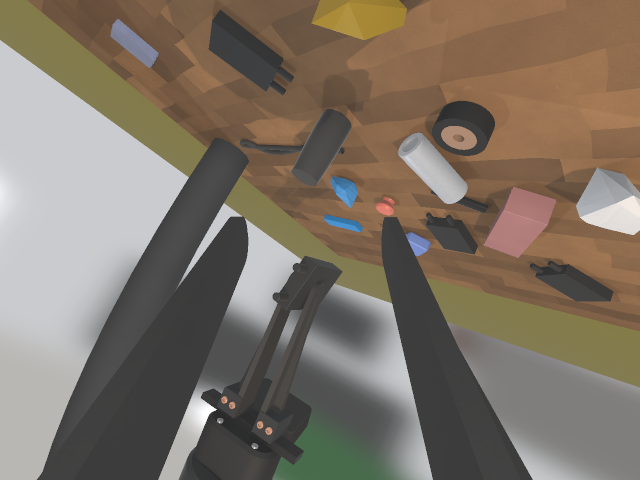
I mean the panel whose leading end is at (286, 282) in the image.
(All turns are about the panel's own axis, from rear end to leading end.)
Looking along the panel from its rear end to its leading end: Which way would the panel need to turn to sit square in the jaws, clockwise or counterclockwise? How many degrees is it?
Clockwise, 14°
